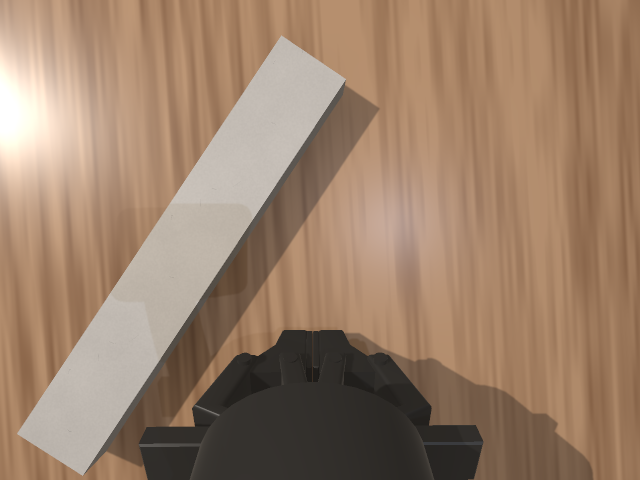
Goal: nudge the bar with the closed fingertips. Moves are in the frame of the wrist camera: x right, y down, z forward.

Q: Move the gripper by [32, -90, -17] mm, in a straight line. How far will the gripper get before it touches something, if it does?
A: All the way
